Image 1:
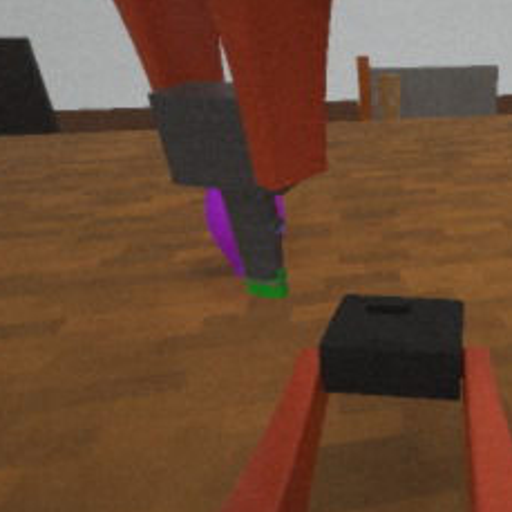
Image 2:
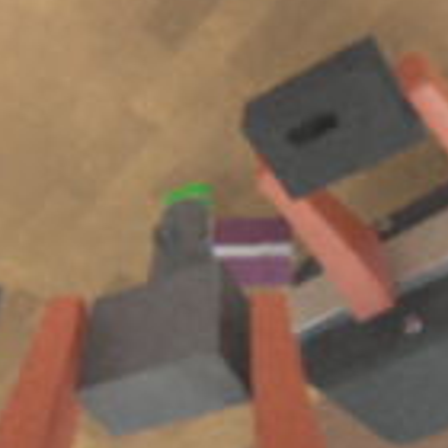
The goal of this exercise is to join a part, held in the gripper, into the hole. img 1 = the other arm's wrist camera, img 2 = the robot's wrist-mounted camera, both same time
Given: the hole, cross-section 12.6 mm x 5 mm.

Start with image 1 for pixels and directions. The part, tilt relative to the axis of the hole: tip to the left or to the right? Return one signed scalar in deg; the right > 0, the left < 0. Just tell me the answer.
+2
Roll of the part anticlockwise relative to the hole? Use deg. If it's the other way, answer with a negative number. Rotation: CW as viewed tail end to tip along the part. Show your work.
Across its tip, its midline runs from (250, 289) to (287, 295)
Matched to the hole, that would run from (249, 291) to (288, 293)
So it's rolled about 8° clockwise
=> -8
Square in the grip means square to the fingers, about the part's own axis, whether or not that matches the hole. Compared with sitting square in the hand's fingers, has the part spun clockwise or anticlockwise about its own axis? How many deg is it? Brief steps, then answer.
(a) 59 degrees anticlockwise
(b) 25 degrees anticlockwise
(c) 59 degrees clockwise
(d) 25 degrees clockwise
Across its tip, its midline runs from (250, 289) to (287, 295)
Square in the fingers, that would run from (257, 285) to (281, 300)
So it's rolled about 25° anticlockwise
=> b
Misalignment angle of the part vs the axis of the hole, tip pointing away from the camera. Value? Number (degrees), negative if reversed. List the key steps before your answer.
If it were straight, the part would be seen about 61° from end-on
It's seen about 56° from end-on
Its tail end leans 61 - 56 = 5° nearer to the camera, so its tip points further from the camera
=> +5
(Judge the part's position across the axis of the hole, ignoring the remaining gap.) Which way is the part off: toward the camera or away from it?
Away from the camera, 12.4 mm.
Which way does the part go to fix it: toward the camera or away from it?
Toward the camera, 12.4 mm.
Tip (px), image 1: (268, 292)
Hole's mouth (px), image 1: (388, 308)
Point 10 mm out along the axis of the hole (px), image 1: (387, 275)
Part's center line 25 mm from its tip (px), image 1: (251, 211)
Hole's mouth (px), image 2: (312, 130)
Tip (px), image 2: (186, 193)
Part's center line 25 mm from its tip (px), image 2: (177, 269)
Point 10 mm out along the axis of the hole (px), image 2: (313, 152)
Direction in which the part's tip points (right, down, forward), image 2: [0.03, -0.55, 0.83]
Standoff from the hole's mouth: 2.1 mm
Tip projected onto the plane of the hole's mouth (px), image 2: (188, 188)
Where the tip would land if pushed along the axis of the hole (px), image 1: (269, 299)
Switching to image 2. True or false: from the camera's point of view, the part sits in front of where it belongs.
False
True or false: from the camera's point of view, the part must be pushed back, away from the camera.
False
